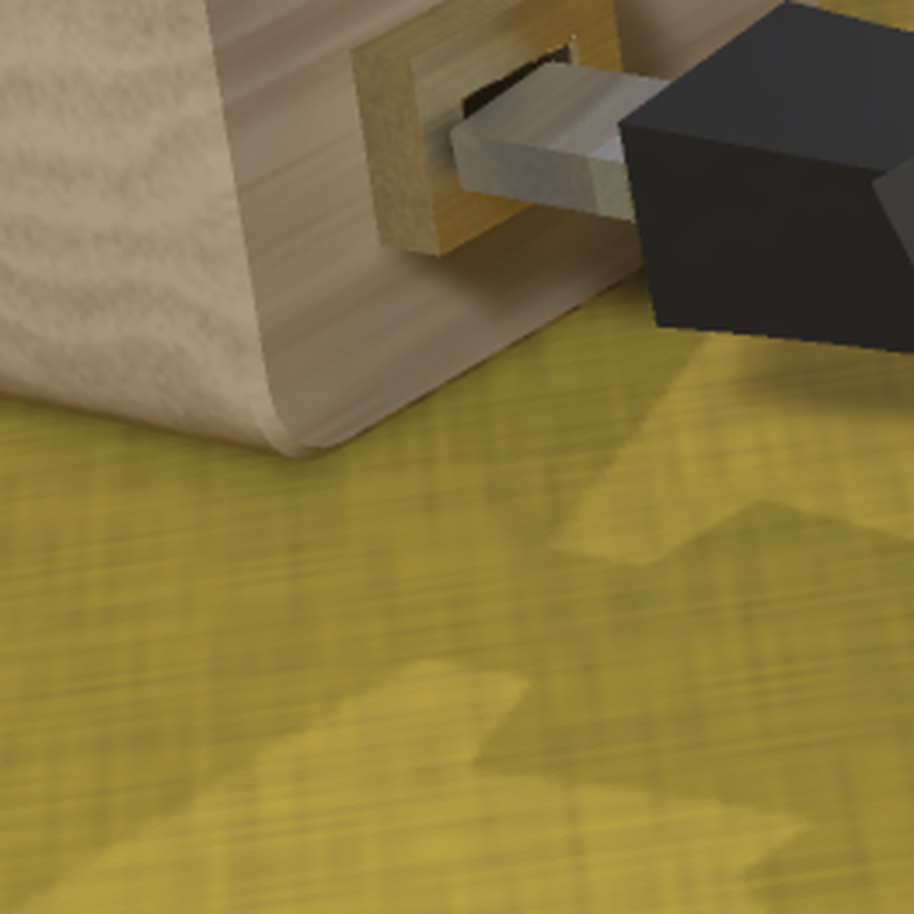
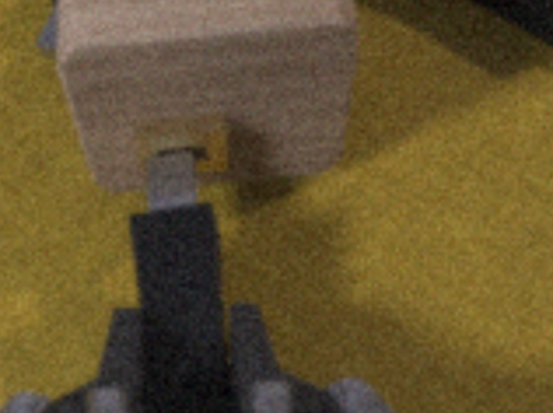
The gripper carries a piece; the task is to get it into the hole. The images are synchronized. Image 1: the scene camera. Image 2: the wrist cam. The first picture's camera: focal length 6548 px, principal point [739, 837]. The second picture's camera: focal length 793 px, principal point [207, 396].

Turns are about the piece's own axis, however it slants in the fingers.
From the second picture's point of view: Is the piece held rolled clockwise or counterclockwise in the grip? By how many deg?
9° counterclockwise
